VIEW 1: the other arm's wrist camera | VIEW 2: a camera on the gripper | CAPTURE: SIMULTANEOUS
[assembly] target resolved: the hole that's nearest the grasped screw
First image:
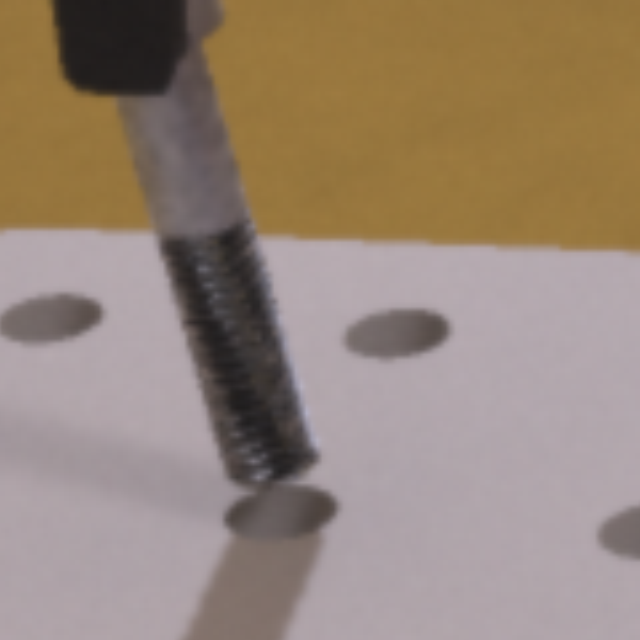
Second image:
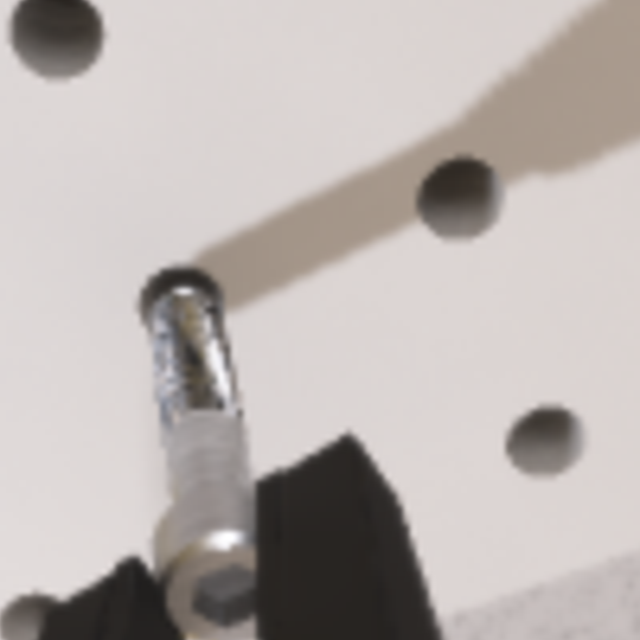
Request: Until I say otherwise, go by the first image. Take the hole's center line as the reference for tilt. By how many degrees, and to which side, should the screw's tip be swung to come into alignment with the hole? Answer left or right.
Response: 6 degrees, left
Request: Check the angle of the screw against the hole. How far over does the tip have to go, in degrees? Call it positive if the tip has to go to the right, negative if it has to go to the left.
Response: -6°
